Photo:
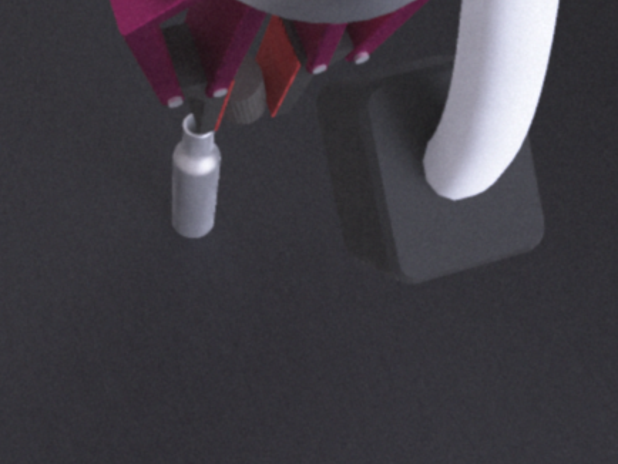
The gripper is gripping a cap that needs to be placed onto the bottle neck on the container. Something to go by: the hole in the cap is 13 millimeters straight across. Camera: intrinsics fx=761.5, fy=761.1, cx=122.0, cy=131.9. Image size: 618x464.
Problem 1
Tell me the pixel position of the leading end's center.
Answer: (242,101)
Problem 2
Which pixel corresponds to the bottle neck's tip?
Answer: (198,124)
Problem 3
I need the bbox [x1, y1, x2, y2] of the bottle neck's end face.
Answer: [183, 112, 214, 137]
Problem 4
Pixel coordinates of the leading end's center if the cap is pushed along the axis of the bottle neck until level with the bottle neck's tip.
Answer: (240,115)
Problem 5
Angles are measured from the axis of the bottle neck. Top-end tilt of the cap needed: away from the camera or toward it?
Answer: The top end needs tilting 19° away from the camera.
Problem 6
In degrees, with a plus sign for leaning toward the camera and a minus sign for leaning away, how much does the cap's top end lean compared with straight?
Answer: +19°
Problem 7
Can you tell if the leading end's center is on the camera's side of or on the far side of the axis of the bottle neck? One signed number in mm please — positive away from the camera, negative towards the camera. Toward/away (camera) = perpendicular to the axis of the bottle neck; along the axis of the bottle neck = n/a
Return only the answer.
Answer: 6.4
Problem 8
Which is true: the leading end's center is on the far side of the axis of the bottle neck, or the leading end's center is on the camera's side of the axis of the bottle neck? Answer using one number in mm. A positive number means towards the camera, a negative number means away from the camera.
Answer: -6.4
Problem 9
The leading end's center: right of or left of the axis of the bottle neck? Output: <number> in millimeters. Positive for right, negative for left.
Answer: 15.8
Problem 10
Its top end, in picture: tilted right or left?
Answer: left
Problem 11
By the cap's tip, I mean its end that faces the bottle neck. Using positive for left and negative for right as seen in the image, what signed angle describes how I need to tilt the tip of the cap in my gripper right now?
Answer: 9°
